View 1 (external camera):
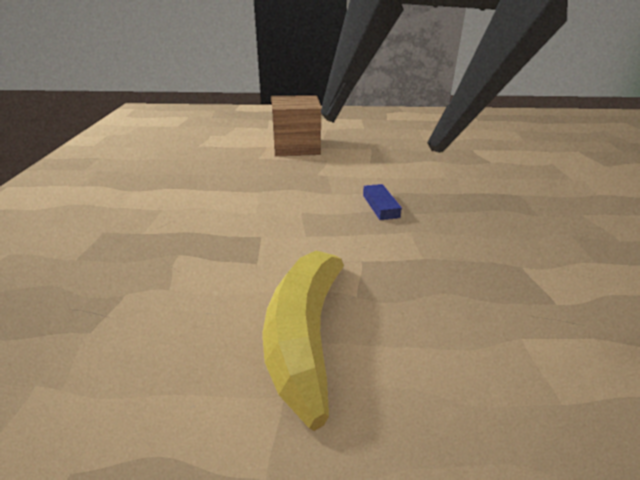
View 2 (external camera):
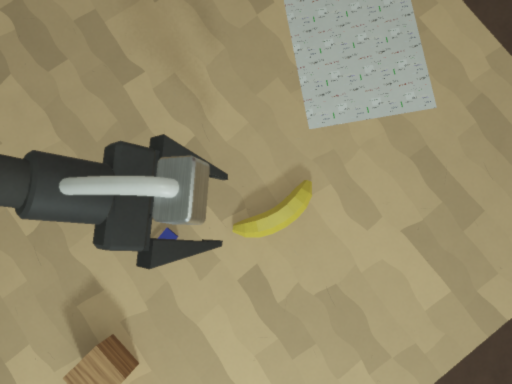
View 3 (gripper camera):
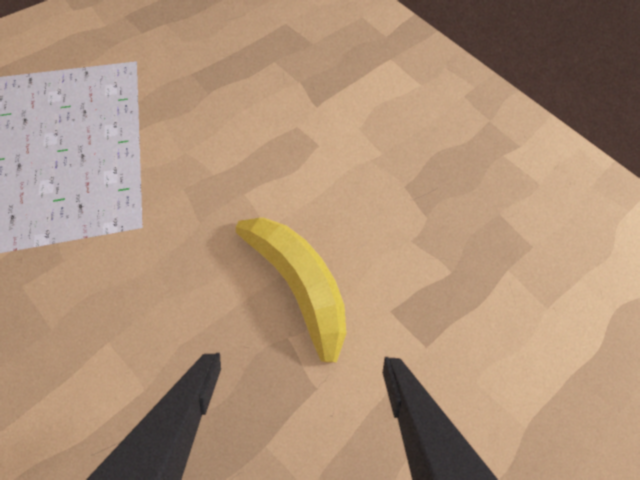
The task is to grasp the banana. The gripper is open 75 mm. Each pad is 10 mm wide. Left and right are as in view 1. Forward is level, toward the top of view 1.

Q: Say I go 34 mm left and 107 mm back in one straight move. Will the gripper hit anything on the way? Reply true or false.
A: false
